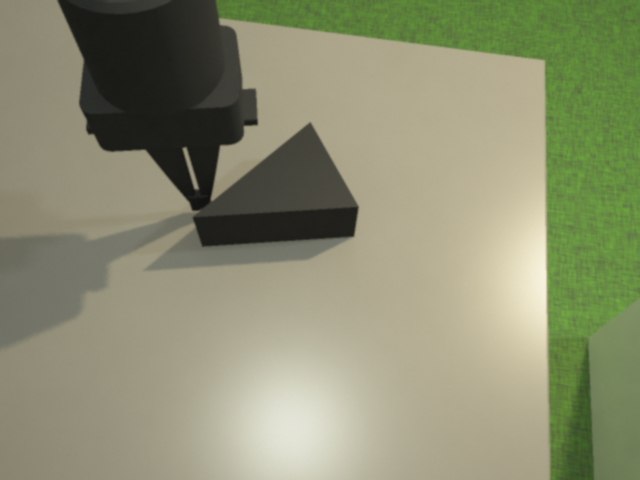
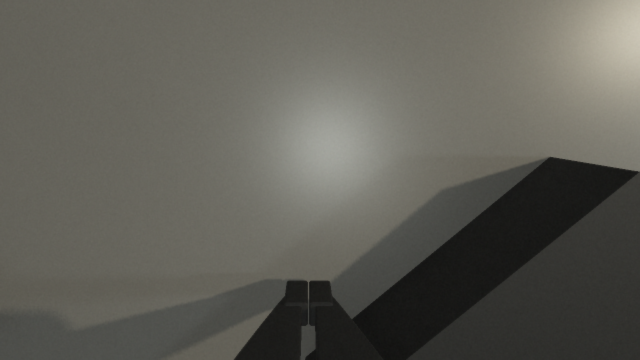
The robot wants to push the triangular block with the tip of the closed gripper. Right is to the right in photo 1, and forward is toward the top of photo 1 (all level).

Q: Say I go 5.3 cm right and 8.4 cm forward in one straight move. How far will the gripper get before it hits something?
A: All the way
